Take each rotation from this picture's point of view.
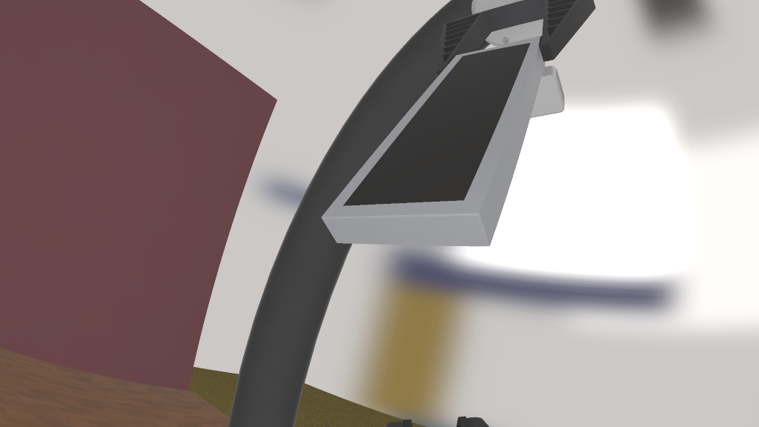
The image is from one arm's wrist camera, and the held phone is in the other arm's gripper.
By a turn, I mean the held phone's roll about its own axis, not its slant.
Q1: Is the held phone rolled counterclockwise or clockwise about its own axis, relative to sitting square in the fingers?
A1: clockwise
